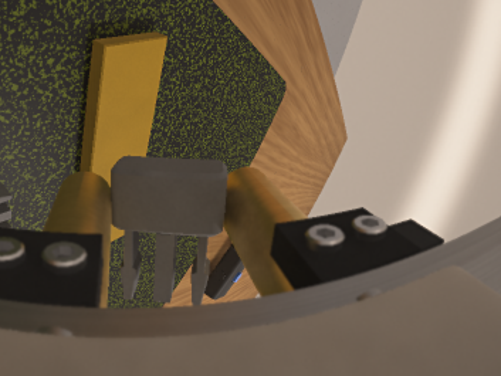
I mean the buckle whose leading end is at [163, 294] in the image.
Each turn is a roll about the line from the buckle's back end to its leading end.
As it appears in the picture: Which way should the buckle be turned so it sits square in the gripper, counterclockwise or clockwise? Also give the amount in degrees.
13.8° counterclockwise
